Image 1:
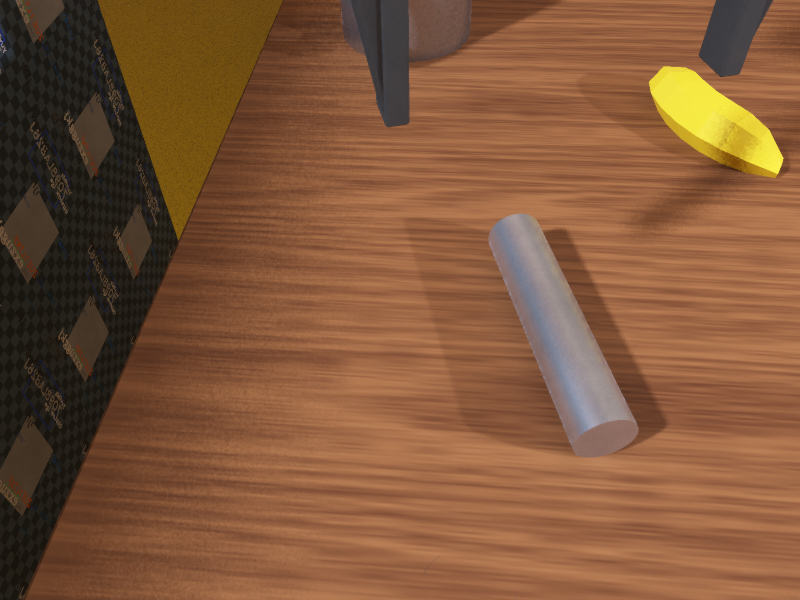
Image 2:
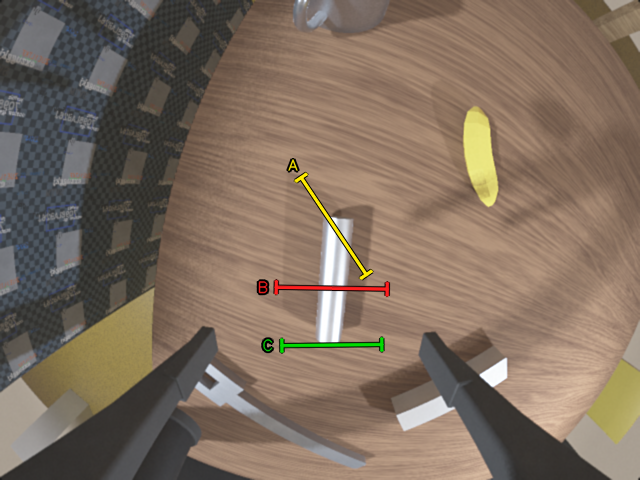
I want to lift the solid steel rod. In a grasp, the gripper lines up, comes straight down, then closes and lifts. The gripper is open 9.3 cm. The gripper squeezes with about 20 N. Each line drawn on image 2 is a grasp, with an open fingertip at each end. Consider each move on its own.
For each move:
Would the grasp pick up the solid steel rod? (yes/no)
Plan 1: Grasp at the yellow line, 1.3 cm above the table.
no
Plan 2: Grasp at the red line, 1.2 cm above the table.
yes
